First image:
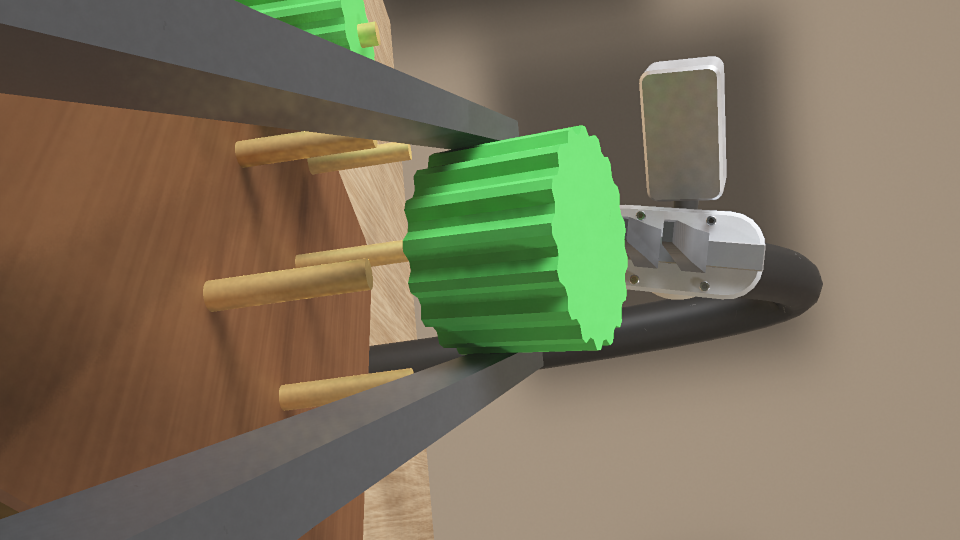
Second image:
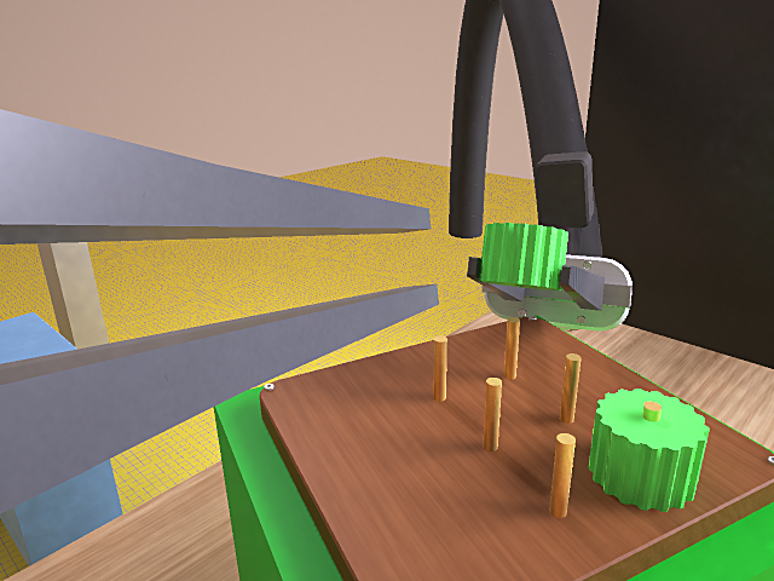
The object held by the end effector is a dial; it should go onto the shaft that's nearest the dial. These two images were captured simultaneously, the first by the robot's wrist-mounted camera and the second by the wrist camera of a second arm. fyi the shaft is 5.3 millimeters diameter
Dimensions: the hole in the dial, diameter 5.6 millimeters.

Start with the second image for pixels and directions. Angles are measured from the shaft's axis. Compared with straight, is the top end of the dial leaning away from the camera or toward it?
Away

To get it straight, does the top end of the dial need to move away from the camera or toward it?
Toward

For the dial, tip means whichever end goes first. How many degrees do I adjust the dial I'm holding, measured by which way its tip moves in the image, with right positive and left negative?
3°

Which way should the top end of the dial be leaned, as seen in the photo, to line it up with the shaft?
Left

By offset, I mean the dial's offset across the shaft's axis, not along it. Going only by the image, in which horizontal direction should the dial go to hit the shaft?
Leftward

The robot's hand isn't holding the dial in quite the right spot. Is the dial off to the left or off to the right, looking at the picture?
It's off to the right.
